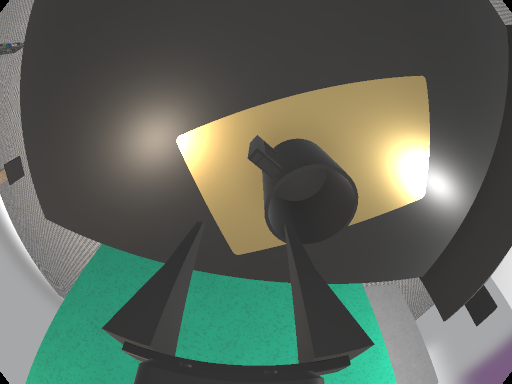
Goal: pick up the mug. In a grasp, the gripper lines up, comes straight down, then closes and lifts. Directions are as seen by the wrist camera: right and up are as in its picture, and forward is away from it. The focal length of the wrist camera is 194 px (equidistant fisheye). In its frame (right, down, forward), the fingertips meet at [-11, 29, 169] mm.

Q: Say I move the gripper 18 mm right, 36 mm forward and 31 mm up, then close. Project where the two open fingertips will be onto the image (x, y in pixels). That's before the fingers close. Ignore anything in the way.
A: [229, 189] and [296, 190]

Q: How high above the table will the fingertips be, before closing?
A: 42 mm

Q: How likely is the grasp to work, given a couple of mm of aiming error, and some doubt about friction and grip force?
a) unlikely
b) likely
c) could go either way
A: b
